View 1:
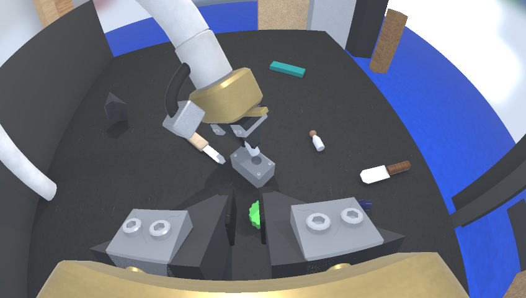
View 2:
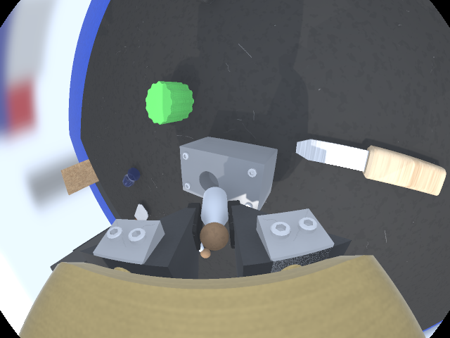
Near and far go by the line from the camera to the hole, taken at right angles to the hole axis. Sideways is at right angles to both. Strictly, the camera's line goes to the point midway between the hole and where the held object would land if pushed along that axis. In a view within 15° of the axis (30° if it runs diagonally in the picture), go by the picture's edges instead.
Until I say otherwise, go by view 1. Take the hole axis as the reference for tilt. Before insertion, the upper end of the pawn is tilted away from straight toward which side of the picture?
Left

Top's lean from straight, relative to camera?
22° away from the camera.

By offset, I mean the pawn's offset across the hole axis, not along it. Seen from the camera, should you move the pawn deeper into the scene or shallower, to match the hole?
Shallower

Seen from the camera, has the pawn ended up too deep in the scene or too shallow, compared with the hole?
Too deep
